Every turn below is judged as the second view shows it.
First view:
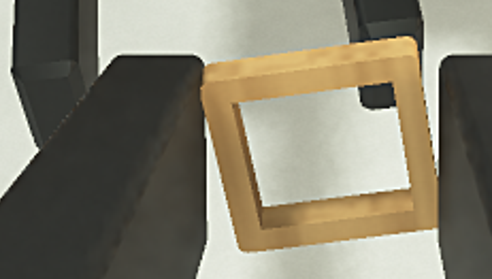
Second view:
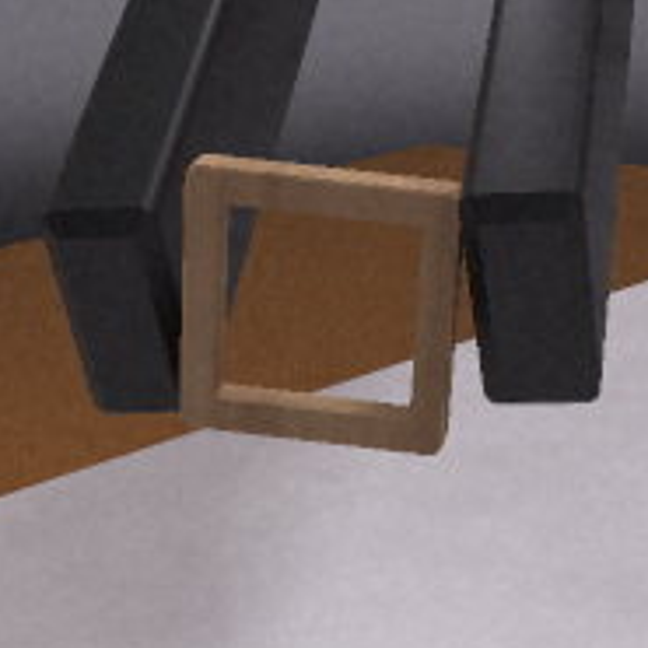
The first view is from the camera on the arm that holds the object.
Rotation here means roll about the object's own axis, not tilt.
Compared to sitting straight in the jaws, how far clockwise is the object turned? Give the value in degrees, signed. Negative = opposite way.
9
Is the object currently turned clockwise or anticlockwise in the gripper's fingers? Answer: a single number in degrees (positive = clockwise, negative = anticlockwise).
9
